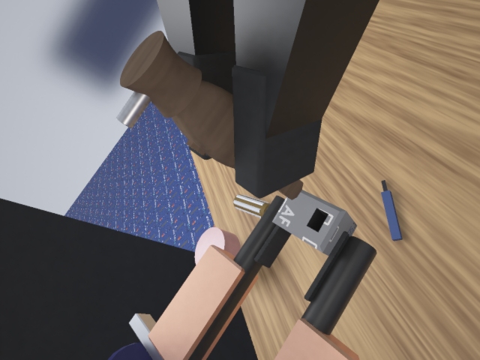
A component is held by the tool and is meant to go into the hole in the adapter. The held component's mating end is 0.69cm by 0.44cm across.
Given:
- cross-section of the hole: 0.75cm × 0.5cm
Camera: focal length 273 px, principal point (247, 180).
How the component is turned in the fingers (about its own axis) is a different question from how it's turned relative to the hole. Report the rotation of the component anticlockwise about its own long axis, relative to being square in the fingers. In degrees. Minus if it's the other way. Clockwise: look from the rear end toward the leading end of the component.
0
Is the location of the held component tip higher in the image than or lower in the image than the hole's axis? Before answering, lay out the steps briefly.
Leading end at (297, 192), hole at (317, 220)
Gap along the axis ≈ 8.9 mm
Pushed straight in, it lands at (305, 200)
Its miss has a component of 21.6 px toward the top of the picture
Scale that way ≈ 2.62 px/mm
Offset = 21.6 / 2.62 = 8.2 mm
Answer: Higher
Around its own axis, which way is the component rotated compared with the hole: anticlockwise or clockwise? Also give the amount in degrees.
5° clockwise
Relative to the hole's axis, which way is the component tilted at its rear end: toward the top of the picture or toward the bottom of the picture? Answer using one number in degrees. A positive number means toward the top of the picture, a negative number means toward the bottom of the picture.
2
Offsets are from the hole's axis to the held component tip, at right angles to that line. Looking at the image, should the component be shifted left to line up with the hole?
No
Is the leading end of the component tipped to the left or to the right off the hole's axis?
Right
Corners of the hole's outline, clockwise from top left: (316, 207), (328, 214), (318, 232), (306, 225)
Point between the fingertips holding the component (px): (247, 160)
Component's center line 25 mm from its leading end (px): (261, 162)
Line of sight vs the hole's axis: 21°
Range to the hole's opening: 10.2 cm
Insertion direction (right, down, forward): [0.49, 0.35, 0.80]
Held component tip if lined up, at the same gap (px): (309, 213)
